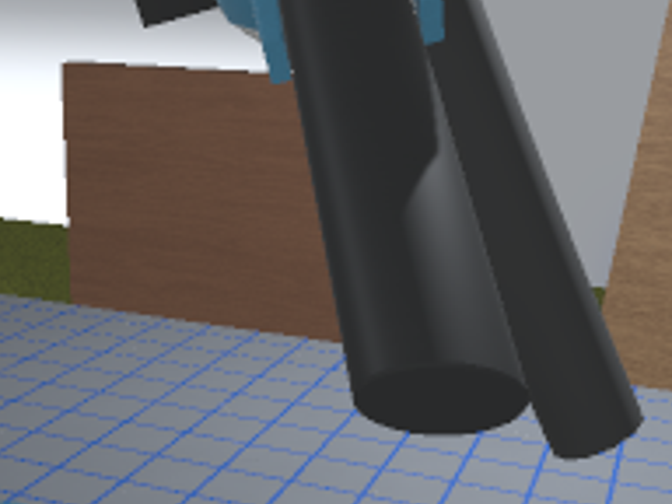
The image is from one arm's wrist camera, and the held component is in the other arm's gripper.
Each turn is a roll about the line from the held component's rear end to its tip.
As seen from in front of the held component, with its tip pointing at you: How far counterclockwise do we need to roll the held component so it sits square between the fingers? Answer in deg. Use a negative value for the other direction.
+29

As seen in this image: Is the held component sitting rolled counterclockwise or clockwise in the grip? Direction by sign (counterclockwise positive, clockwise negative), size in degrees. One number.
-29
